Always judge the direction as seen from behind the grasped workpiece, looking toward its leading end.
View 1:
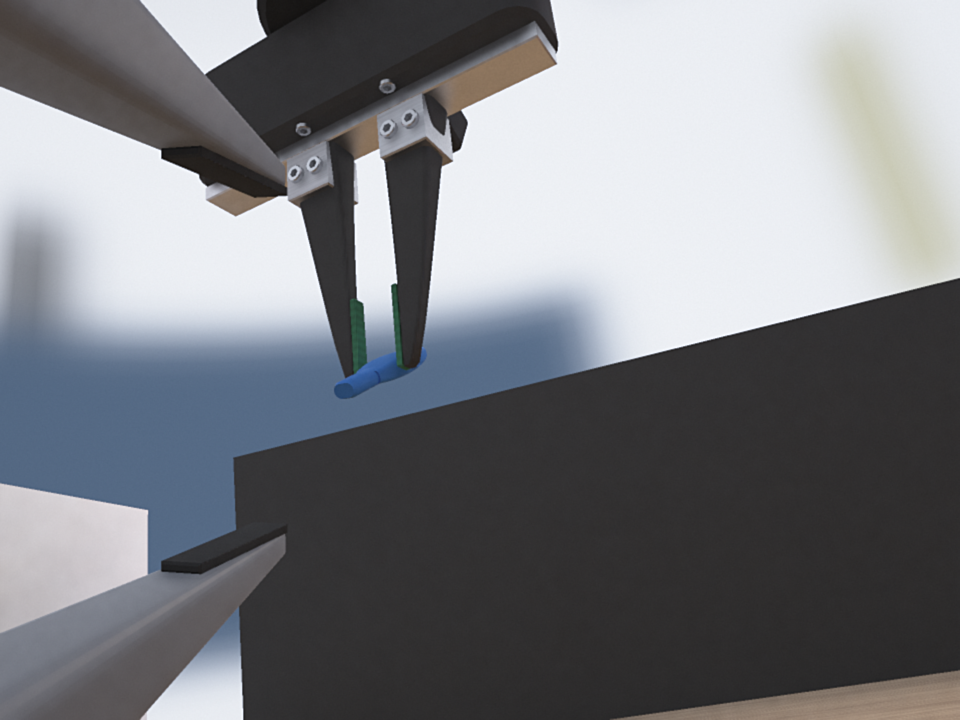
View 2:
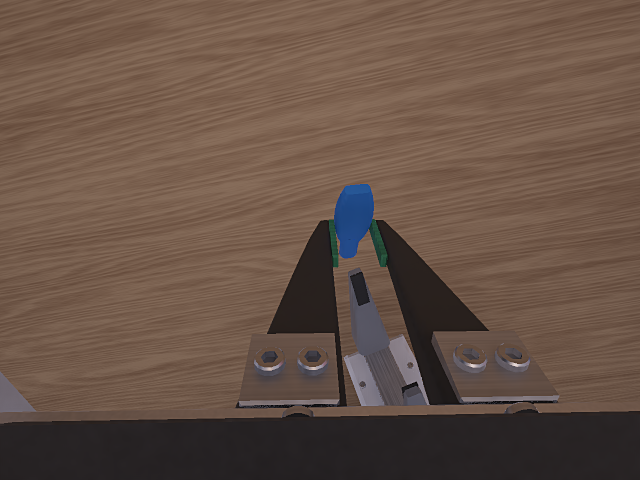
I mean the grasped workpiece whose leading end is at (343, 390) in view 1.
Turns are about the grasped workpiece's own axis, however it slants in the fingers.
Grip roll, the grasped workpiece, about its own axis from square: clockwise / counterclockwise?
Counterclockwise
